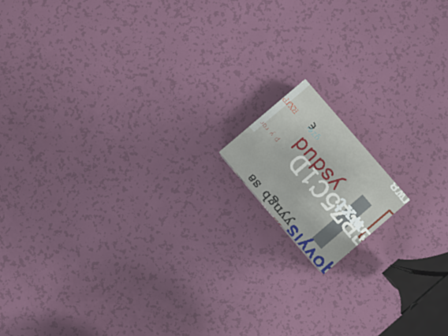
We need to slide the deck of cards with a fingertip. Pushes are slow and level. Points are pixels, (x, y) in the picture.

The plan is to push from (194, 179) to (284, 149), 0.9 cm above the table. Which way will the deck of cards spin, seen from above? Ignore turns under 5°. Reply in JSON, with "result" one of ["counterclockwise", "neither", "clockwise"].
{"result": "clockwise"}
